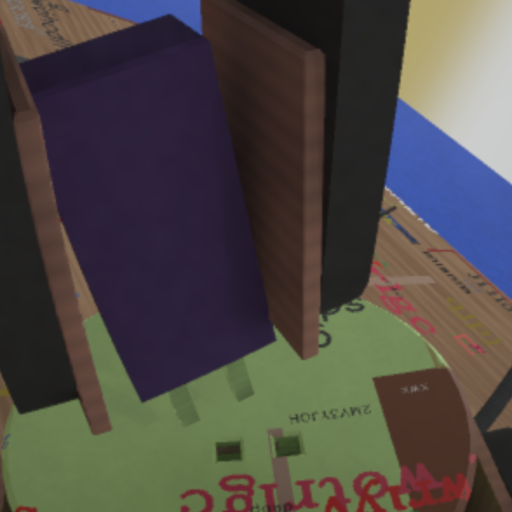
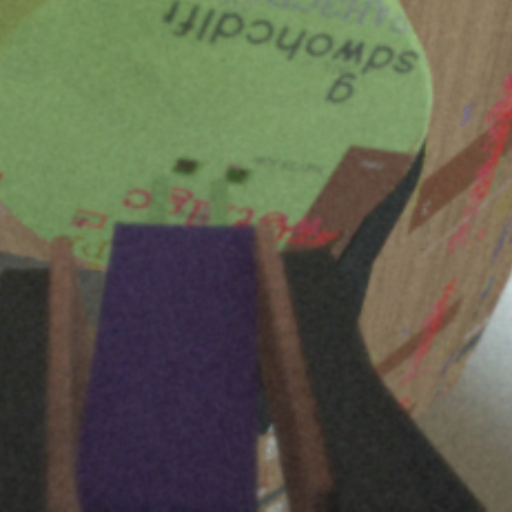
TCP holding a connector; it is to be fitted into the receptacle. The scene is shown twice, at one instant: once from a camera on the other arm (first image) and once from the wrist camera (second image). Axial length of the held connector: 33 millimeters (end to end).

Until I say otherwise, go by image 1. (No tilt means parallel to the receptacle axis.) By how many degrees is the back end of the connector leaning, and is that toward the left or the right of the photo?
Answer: 8°, toward the left.
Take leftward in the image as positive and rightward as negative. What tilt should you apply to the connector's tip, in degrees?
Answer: 8°
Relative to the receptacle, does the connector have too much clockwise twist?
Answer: No.
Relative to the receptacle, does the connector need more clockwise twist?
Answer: Yes.
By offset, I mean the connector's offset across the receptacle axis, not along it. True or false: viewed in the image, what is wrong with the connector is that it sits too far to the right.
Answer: False
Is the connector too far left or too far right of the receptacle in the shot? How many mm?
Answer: Left, 3.2 mm
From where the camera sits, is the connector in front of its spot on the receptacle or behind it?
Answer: behind
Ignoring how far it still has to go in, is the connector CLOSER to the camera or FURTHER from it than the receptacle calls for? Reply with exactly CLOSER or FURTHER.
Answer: FURTHER
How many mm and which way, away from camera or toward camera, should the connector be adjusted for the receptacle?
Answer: 2.0 mm toward the camera.
